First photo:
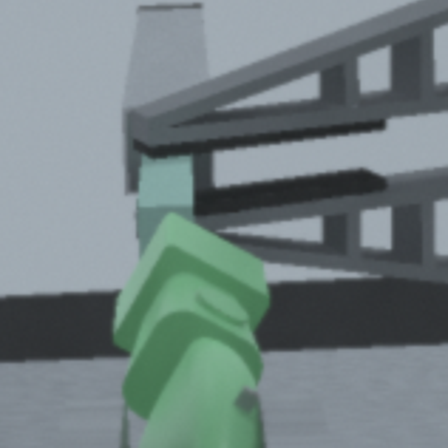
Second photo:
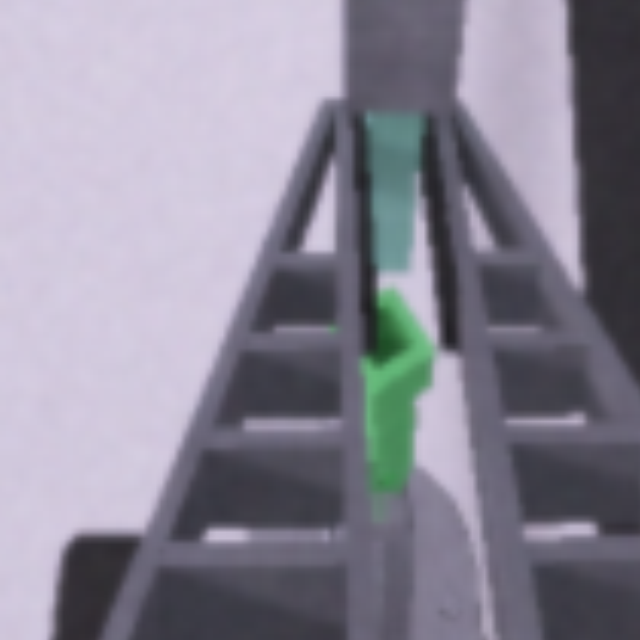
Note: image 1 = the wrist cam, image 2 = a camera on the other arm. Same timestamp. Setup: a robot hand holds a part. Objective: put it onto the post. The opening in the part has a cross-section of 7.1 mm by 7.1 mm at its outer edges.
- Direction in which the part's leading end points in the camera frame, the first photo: [0.05, -0.19, 0.98]
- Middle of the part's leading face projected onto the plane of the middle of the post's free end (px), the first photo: [189, 231]

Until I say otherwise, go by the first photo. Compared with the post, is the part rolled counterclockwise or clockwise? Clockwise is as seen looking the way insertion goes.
Clockwise

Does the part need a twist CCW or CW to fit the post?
It needs a 31.2° twist CCW.
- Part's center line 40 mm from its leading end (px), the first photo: [193, 438]
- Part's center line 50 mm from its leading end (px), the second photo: [374, 476]
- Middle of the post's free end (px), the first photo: [166, 232]
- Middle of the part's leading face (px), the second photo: [382, 336]
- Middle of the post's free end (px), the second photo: [386, 250]
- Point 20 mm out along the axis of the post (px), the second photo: [382, 320]
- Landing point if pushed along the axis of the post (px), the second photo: [386, 269]
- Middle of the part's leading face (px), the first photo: [190, 282]
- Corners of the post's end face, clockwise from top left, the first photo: [137, 206], [193, 205], [195, 259], [139, 260]

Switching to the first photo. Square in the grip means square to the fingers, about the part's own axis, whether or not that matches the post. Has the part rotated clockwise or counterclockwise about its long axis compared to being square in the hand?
Clockwise

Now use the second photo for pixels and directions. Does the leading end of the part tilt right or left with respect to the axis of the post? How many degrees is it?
0.0°

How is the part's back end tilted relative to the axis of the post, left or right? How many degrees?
0.0°
